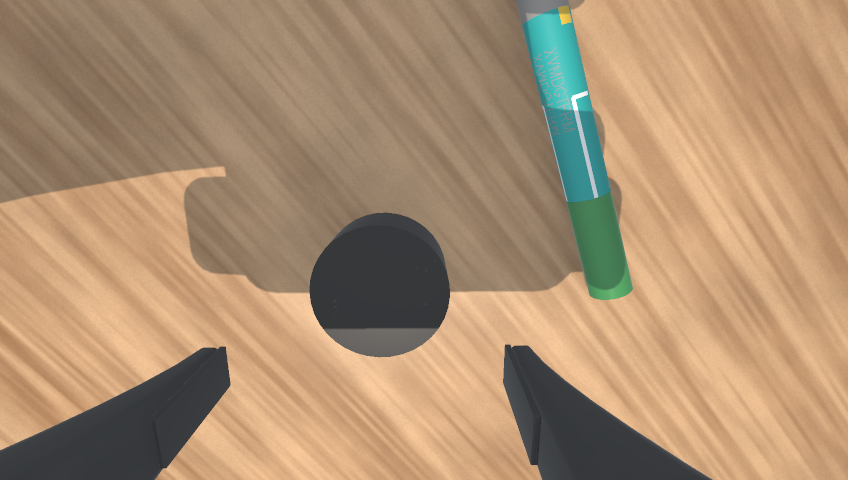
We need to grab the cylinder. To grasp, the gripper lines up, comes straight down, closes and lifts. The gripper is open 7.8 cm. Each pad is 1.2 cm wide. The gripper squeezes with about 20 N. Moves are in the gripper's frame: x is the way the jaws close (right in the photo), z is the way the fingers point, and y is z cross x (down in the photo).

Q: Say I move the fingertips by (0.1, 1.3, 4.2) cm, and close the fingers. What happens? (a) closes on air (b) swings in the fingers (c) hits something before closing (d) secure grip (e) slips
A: e

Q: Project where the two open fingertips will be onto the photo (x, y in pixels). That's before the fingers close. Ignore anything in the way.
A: (285, 338) and (485, 337)

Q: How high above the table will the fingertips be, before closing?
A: 1.4 cm

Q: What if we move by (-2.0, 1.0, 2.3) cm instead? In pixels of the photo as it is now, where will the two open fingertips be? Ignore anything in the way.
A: (206, 354) and (432, 353)

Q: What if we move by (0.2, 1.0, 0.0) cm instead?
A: (238, 396) and (508, 394)

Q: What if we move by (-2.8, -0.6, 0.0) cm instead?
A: (124, 347) and (403, 345)

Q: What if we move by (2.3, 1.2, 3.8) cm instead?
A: (339, 340) and (543, 339)

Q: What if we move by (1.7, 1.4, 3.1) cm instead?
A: (318, 354) and (531, 352)

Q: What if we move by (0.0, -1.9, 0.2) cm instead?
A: (223, 301) and (505, 299)
